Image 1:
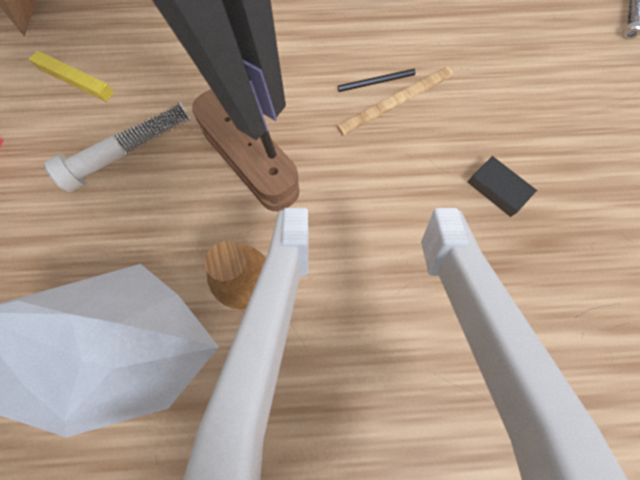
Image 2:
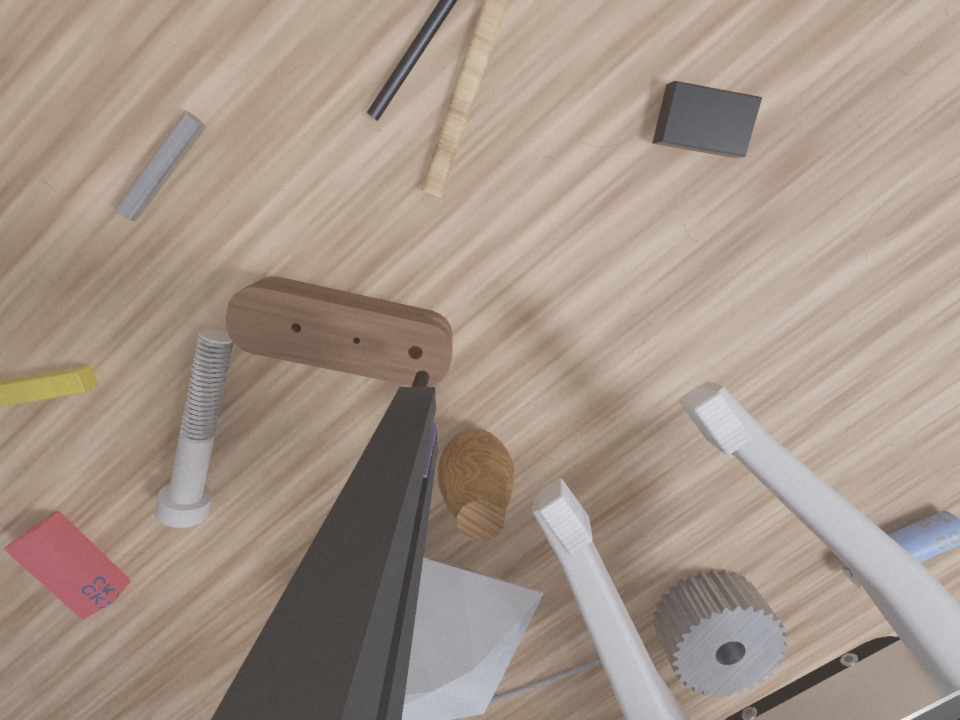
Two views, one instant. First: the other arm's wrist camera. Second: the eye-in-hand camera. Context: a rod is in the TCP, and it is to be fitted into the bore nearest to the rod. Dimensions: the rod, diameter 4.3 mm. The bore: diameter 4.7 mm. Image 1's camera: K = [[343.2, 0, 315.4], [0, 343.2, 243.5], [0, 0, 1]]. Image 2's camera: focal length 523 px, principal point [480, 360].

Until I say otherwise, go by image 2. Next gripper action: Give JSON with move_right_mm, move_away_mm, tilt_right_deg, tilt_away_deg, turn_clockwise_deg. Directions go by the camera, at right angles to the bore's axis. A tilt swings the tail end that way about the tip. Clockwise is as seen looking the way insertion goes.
{"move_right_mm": -3.6, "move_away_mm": -0.8, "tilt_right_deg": 4, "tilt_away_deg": -4, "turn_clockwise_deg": 0}
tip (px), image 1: [272, 154]
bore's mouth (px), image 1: [273, 170]
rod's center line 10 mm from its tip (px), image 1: [266, 141]
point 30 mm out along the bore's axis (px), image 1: [265, 134]
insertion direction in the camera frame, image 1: [-0.01, 0.31, 0.95]
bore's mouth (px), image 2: [414, 352]
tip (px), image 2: [422, 377]
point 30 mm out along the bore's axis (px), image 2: [408, 384]
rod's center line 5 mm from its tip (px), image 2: [420, 383]
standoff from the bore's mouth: 19.9 mm
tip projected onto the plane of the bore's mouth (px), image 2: [425, 356]
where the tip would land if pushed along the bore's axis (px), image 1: [276, 176]
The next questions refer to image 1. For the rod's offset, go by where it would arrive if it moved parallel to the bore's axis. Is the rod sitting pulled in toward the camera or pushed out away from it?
Pulled in toward the camera, 3.5 mm.
